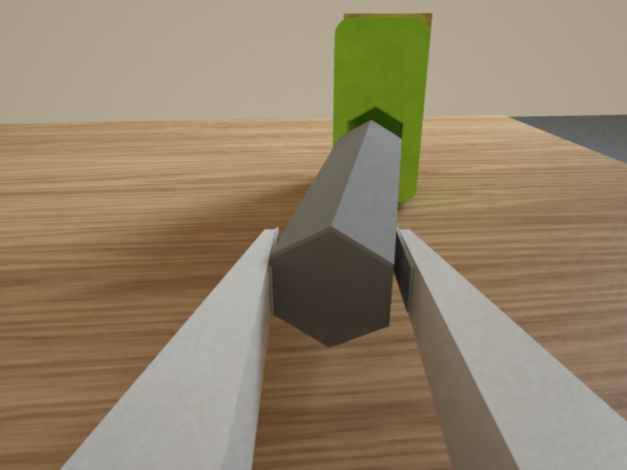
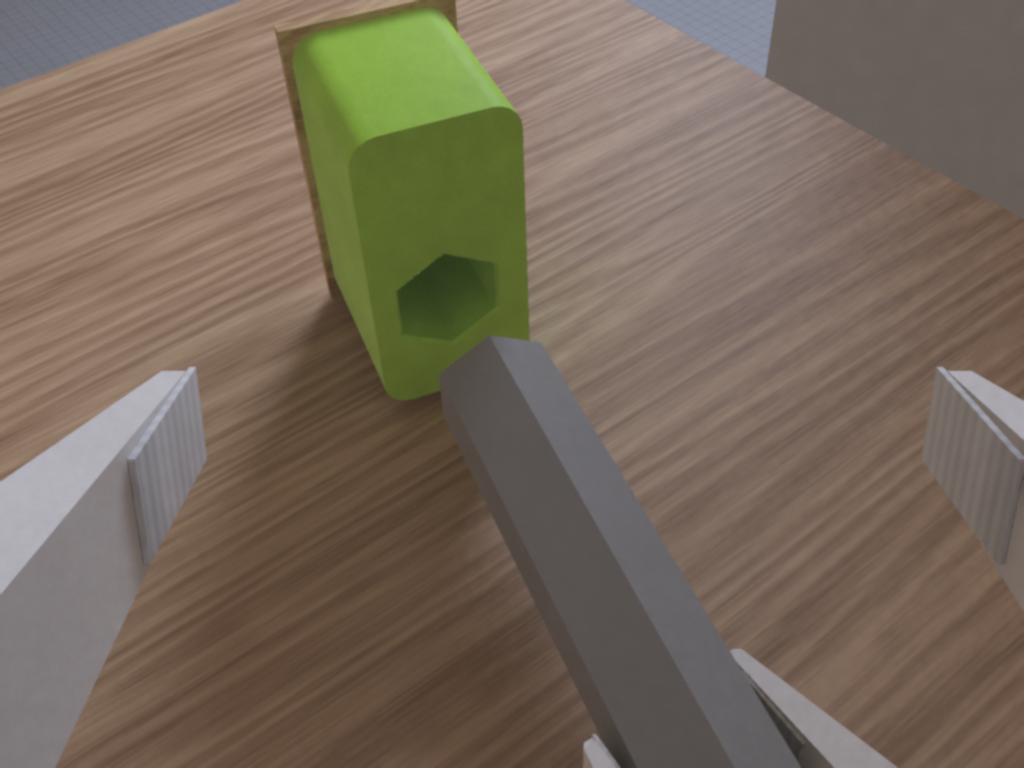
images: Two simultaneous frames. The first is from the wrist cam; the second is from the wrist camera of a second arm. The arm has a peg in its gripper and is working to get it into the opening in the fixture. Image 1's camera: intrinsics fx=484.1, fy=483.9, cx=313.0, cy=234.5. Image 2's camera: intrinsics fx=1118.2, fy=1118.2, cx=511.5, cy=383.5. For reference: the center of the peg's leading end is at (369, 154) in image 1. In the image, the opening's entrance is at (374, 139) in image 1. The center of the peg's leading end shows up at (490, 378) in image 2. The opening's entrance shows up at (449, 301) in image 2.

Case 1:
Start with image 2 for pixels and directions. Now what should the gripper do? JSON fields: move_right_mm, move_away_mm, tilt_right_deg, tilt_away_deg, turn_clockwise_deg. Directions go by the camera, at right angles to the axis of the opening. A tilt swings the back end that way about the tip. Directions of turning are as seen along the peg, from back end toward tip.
{"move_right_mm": 0.1, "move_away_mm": 0.0, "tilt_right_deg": 0, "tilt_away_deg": 0, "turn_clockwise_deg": 0}
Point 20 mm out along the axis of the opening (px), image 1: (371, 147)
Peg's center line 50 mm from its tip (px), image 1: (360, 184)
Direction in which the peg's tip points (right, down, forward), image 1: [0.18, -0.40, 0.90]
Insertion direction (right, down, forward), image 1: [0.18, -0.40, 0.90]
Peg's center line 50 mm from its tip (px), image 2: (560, 505)
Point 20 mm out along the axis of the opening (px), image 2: (471, 342)
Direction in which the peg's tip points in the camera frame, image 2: [-0.37, -0.67, 0.65]
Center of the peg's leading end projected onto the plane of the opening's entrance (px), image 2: (448, 301)
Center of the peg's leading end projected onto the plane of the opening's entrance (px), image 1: (374, 139)
